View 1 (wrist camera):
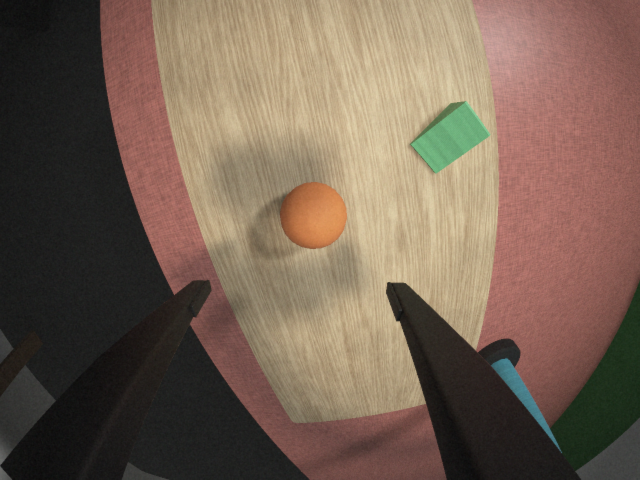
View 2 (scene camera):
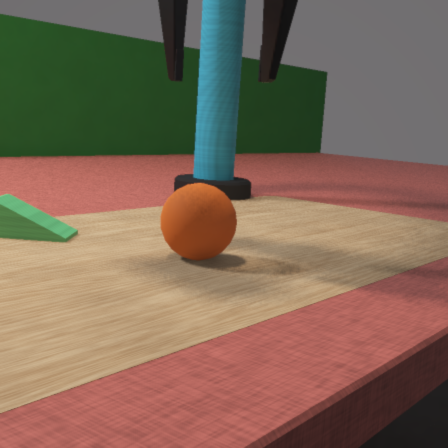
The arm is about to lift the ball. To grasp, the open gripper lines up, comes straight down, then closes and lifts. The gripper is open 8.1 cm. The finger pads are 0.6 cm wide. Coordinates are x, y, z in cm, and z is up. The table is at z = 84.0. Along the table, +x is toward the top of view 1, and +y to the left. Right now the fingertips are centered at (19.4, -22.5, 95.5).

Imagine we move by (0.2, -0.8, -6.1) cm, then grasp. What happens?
The fingers miss it, and close on air.
